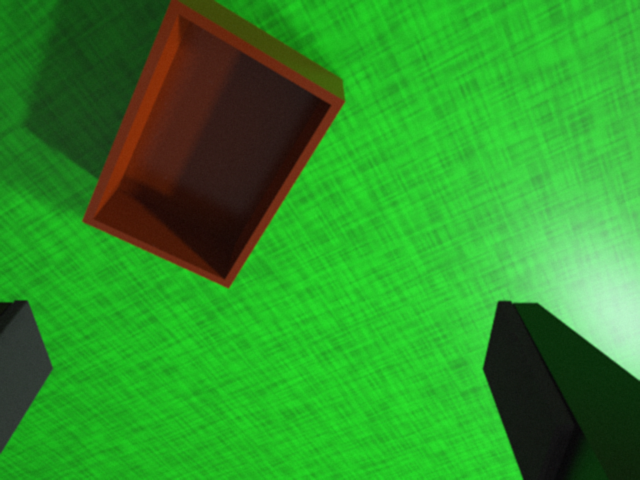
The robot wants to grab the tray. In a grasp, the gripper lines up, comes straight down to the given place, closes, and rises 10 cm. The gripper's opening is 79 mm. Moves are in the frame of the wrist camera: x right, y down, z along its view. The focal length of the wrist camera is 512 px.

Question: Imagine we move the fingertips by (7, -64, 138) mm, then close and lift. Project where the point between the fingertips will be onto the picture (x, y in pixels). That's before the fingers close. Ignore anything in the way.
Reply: (314, 133)

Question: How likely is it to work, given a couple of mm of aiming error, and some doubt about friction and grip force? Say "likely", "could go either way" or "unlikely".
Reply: likely
